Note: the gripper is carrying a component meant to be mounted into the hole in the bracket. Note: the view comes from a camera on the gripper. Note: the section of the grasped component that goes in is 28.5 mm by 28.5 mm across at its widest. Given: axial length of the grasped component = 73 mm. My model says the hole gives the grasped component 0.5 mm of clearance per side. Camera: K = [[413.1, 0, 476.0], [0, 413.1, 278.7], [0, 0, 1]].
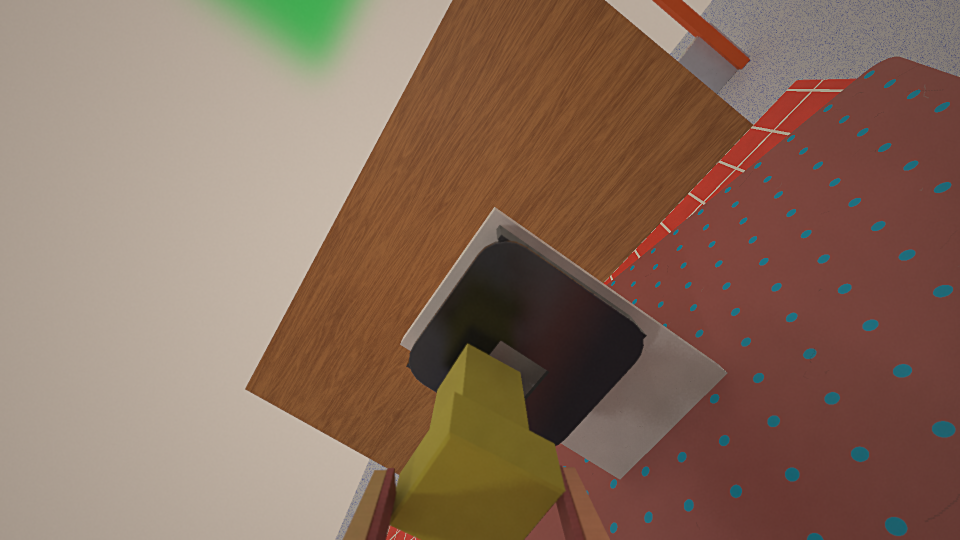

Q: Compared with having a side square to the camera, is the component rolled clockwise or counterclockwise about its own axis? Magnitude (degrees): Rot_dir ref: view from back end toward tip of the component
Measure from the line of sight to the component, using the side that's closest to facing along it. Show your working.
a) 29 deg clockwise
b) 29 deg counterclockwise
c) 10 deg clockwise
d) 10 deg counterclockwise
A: Across its tip, its midline runs from (452, 367) to (504, 395)
Square to the camera, that would run from (448, 380) to (508, 382)
So it's rolled about 29° clockwise
=> a

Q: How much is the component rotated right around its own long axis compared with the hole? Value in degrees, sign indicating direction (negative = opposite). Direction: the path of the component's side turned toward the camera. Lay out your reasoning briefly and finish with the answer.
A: Across its tip, its midline runs from (452, 367) to (504, 395)
Matched to the hole, that would run from (453, 365) to (503, 396)
So it's rolled about 4° left
=> -4

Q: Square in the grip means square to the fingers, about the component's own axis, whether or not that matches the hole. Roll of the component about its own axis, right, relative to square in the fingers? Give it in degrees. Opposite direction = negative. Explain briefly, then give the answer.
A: Across its tip, its midline runs from (452, 367) to (504, 395)
Square in the fingers, that would run from (448, 381) to (508, 381)
So it's rolled about 31° right
=> 31

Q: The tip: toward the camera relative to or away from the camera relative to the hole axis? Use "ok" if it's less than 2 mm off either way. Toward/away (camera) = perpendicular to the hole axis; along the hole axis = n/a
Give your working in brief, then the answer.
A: Tip at (478, 381), hole at (507, 378)
Gap along the axis ≈ 10.8 mm
Pushed straight in, it lands at (478, 369)
Its miss has a component of 9.4 px toward the camera
Scale that way ≈ 1.78 px/mm
Offset = 9.4 / 1.78 = 5.3 mm
=> toward

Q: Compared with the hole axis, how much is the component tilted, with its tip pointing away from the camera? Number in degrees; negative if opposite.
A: 0
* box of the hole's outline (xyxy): [466, 340, 549, 413]
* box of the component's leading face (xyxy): [437, 343, 520, 416]
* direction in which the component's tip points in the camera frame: [0.02, -0.30, 0.95]
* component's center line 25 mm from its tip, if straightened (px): (477, 413)
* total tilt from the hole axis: 0 deg
